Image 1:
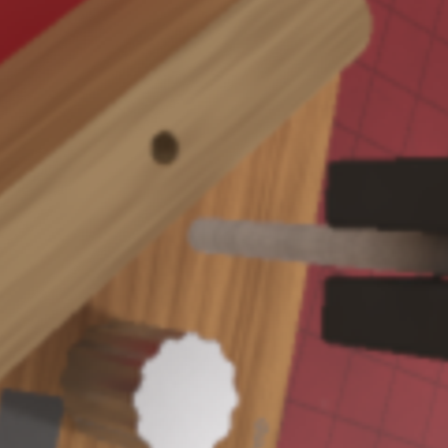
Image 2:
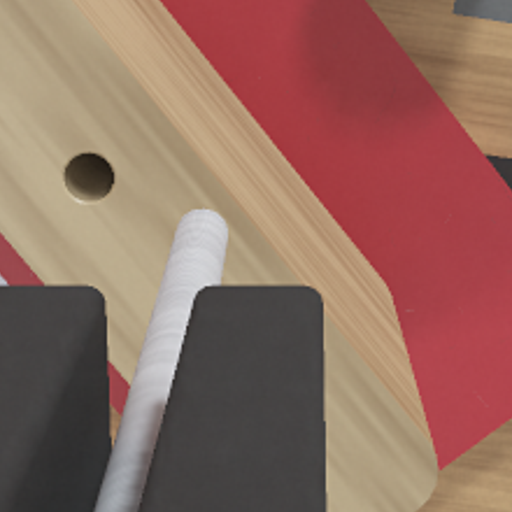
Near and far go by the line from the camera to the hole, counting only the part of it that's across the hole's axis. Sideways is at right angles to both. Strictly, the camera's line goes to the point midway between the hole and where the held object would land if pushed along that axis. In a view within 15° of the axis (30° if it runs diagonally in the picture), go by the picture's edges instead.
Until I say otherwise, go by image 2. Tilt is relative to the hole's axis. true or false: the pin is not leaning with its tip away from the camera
true
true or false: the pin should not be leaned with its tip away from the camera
false
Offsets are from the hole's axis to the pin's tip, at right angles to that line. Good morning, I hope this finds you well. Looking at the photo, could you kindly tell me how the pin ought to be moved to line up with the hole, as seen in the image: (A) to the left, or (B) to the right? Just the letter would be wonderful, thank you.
A
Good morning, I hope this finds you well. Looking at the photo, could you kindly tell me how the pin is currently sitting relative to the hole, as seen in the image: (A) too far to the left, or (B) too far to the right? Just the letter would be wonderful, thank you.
B
